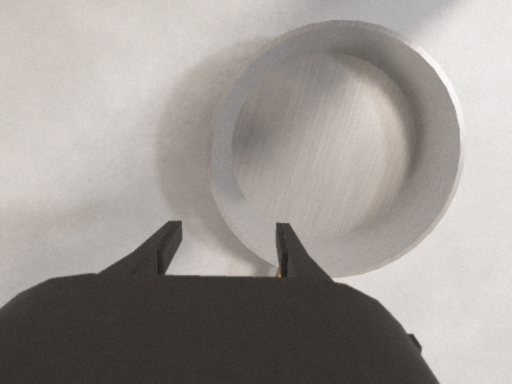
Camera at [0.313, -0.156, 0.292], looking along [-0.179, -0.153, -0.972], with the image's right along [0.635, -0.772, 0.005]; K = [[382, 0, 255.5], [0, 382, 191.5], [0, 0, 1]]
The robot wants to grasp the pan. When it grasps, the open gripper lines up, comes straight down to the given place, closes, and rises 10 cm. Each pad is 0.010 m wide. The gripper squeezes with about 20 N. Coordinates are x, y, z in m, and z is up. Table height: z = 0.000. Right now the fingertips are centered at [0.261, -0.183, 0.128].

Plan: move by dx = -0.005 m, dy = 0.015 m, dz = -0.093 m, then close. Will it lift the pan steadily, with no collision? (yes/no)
no

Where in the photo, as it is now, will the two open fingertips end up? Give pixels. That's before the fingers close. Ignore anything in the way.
[185, 176] and [247, 178]

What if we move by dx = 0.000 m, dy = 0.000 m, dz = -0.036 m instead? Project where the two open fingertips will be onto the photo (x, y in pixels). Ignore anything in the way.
[194, 207] and [272, 209]

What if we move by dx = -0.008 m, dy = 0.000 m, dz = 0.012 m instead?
[165, 254] and [264, 256]

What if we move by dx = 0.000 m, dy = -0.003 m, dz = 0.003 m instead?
[186, 237] and [281, 238]

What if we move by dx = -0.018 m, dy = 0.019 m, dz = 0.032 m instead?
[97, 263] and [211, 265]

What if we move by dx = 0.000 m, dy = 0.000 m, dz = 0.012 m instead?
[177, 239] and [277, 241]

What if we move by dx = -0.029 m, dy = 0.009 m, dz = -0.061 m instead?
[161, 223] and [229, 224]

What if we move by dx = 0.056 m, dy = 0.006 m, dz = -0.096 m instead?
[251, 114] and [314, 116]

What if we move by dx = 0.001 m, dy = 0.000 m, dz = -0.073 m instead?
[203, 191] and [269, 192]
